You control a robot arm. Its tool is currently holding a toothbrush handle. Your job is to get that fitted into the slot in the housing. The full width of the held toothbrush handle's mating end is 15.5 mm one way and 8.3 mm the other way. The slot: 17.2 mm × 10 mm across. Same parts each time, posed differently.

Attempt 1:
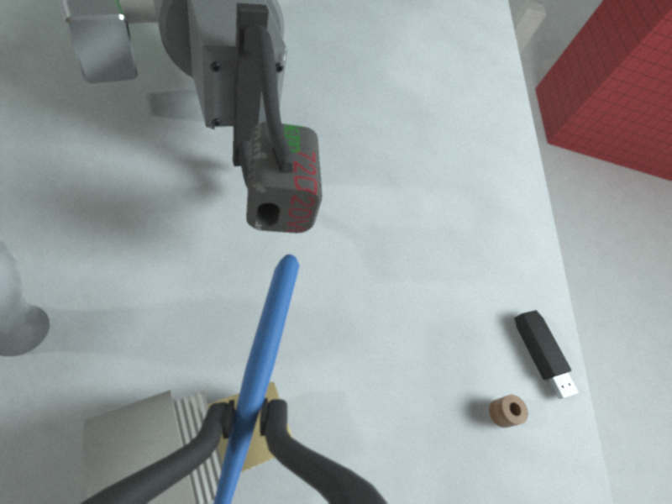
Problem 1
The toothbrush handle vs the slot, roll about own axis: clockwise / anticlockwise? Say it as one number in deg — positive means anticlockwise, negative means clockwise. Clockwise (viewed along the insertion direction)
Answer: -11
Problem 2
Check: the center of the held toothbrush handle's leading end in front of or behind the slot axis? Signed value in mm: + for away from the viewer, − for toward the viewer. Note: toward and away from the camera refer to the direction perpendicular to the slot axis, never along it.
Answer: -1.9
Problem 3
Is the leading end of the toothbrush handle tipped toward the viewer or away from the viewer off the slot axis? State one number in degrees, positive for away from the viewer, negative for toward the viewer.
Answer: 1
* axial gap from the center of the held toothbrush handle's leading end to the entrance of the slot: 25.0 mm

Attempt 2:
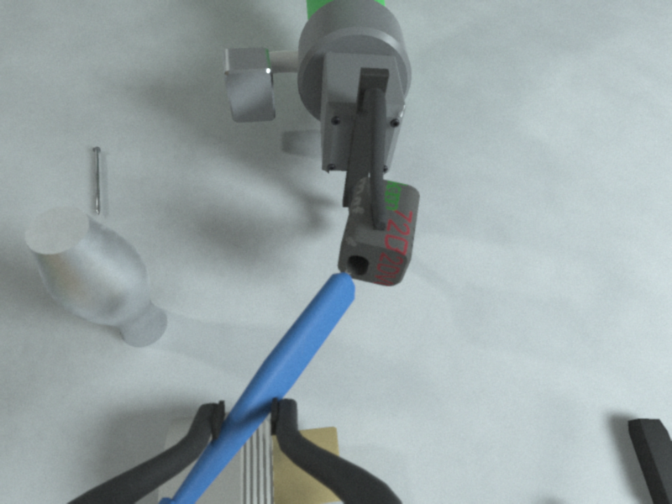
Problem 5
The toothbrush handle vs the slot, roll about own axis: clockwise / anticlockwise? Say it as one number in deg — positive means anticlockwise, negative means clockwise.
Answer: 32
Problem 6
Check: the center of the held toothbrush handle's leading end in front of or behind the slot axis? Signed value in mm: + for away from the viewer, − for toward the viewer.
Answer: -16.6
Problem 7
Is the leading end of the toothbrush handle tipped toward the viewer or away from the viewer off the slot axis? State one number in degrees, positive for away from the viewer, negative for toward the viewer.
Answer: 1
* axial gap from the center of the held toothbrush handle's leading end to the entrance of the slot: 18.6 mm

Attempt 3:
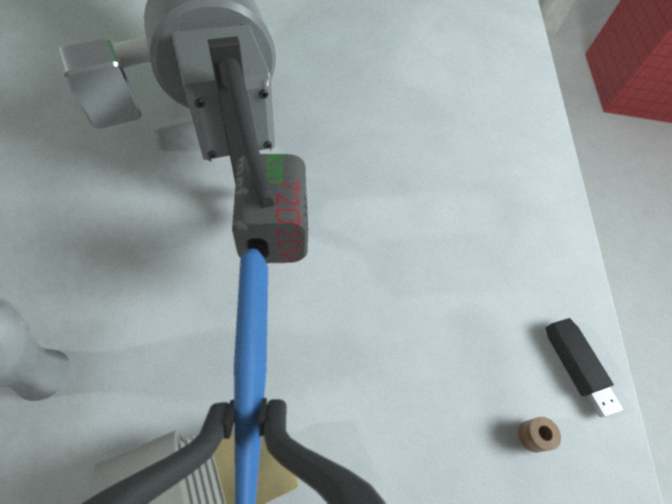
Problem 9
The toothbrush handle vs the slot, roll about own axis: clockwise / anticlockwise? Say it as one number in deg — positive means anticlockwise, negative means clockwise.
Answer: 19
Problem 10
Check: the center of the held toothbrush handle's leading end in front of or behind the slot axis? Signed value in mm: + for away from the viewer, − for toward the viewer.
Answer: -9.8
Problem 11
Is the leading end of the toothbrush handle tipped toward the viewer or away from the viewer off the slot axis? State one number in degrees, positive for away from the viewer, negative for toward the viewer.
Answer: 0
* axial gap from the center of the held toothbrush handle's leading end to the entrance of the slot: 9.4 mm

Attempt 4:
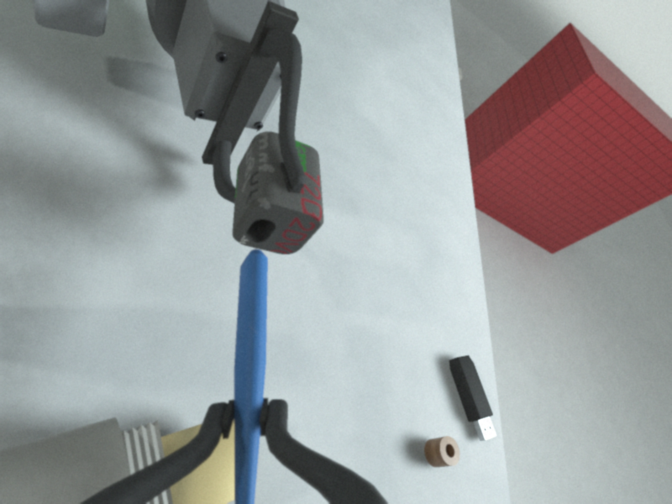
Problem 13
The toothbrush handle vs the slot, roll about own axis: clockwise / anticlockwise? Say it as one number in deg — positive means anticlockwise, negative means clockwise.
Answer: -1
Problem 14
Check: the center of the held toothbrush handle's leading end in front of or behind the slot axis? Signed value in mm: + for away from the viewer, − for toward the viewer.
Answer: 4.4
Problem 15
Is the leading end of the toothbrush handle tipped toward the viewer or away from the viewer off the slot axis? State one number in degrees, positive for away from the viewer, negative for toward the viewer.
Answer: 0
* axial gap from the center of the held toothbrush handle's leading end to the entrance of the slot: 8.8 mm

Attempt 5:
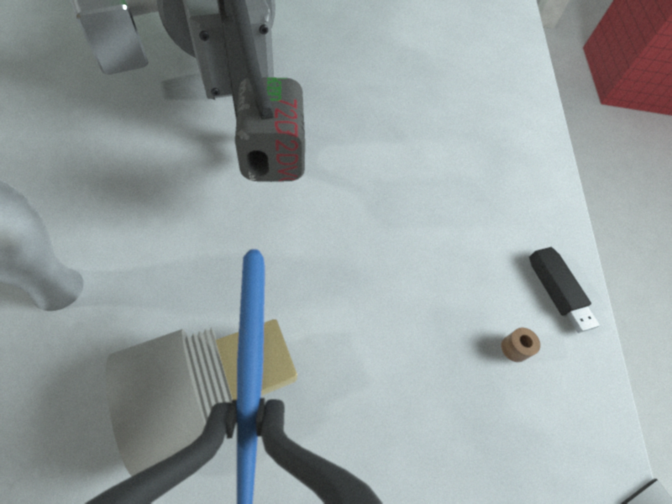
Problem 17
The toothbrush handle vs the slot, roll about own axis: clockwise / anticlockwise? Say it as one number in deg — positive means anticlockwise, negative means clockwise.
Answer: 0
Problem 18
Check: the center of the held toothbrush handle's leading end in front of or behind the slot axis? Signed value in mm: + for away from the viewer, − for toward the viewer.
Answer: 0.0
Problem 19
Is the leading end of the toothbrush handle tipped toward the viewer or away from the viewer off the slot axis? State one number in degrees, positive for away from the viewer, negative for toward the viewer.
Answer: 0
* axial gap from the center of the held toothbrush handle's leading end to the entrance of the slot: 51.9 mm

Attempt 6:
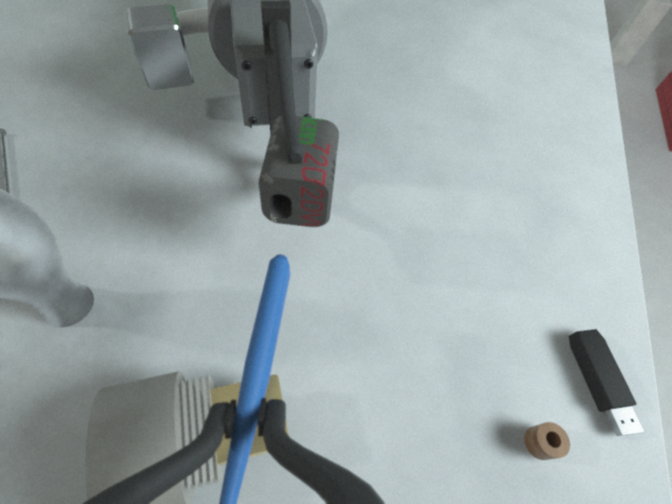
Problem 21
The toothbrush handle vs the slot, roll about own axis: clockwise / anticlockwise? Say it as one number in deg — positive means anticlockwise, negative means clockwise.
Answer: 3
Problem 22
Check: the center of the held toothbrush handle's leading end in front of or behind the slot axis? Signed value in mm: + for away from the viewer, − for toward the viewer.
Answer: 1.7
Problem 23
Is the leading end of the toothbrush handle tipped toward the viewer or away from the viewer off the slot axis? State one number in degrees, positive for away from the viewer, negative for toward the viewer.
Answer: 2
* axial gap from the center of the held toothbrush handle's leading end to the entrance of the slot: 26.9 mm

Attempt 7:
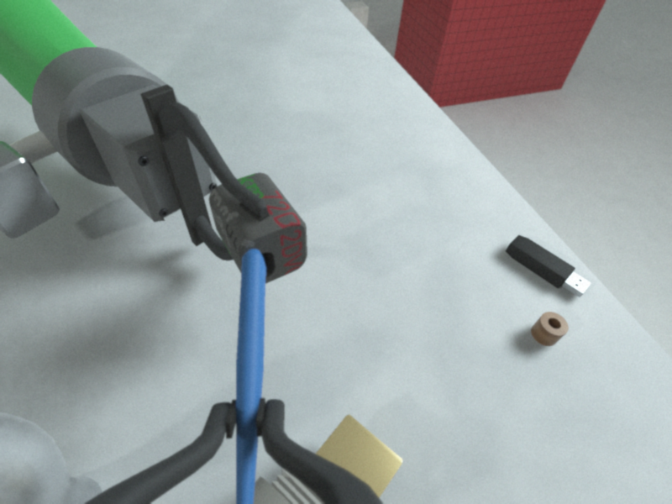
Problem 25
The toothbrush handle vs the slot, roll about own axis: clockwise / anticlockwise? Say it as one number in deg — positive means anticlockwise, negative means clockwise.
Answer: 4
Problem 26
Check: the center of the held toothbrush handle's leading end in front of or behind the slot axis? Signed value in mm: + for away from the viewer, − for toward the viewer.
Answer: -15.0
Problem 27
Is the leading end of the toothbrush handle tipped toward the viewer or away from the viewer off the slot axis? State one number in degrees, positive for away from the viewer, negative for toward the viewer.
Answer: -3
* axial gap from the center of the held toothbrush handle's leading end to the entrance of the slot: 4.2 mm

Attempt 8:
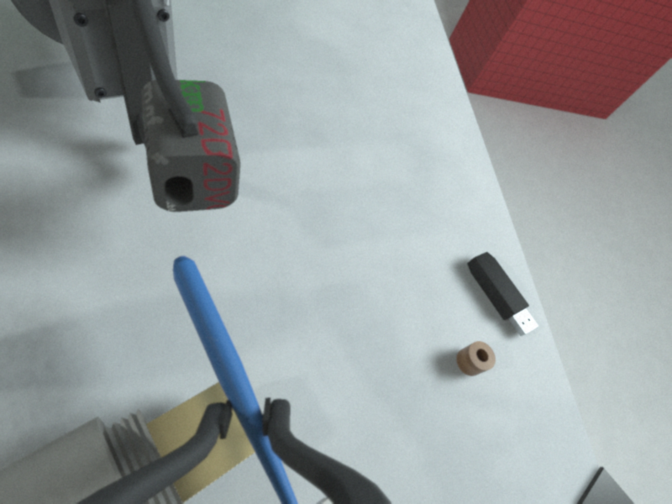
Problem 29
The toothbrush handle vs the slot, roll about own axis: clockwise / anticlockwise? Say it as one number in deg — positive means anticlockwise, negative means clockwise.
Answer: -2
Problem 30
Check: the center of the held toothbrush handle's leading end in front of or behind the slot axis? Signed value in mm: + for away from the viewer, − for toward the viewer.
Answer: 15.6
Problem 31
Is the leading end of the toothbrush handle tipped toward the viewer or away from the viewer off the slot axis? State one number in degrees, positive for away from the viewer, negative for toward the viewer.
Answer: -1
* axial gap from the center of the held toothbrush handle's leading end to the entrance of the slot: 21.7 mm
